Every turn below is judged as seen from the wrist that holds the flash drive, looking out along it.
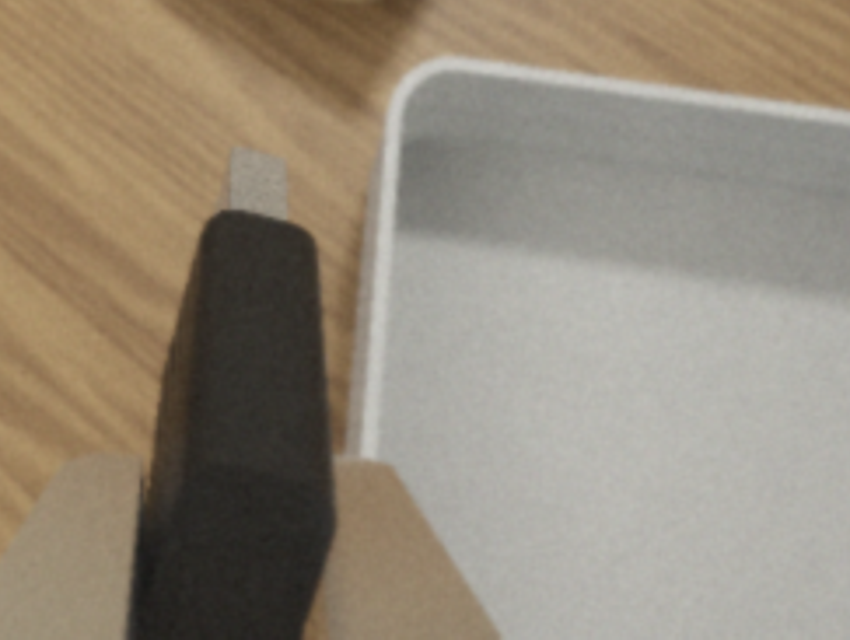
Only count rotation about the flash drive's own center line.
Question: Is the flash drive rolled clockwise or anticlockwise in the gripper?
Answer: Clockwise
